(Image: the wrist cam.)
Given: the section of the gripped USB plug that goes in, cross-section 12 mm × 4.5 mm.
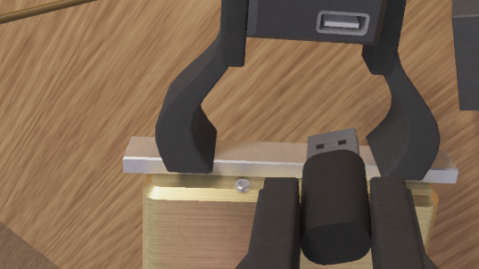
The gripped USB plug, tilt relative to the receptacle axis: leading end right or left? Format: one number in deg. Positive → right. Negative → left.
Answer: 5
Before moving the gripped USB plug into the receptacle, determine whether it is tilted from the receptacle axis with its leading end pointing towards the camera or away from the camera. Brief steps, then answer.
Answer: If it were straight, the gripped USB plug would be seen about 41° from end-on
It's seen about 33° from end-on
Its rear end leans 41 - 33 = 8° towards the camera, so its leading end points away from the camera
=> Away
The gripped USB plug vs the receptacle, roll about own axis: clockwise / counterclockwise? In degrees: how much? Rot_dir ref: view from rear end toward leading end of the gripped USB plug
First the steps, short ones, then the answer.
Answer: Across its leading end, its midline runs from (309, 143) to (357, 134)
Matched to the receptacle, that would run from (309, 135) to (357, 141)
So it's rolled about 21° counterclockwise
=> 21° counterclockwise
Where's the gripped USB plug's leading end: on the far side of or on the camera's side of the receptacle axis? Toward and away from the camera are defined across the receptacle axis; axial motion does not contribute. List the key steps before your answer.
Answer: Leading end at (333, 138), receptacle at (342, 23)
Gap along the axis ≈ 27.0 mm
Pushed straight in, it lands at (321, 77)
Its miss has a component of 48.0 px away from the camera
Scale that way ≈ 2.99 px/mm
Offset = 48.0 / 2.99 = 16.1 mm
=> Far side
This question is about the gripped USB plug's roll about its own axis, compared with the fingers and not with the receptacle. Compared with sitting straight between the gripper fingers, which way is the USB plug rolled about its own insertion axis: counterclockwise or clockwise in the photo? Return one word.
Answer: counterclockwise
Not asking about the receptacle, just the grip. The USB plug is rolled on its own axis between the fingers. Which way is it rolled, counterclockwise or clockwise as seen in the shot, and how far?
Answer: Counterclockwise, 12°
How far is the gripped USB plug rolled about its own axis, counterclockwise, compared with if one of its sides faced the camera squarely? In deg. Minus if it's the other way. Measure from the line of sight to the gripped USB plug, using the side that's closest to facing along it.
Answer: 12
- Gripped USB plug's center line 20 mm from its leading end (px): (334, 191)
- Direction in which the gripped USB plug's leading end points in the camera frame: [0.05, -0.36, 0.93]
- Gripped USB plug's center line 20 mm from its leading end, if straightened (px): (345, 200)
